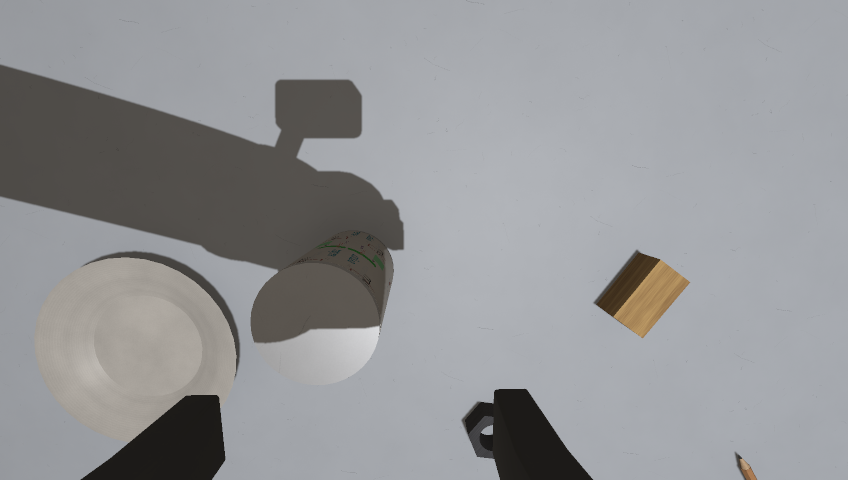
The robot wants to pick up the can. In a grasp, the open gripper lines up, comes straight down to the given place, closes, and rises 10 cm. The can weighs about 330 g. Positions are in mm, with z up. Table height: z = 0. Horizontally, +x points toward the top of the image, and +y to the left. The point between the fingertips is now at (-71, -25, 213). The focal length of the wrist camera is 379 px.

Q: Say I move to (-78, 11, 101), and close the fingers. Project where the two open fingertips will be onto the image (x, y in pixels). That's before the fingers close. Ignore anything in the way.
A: (258, 312) and (389, 310)

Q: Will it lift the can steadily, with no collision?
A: Yes.
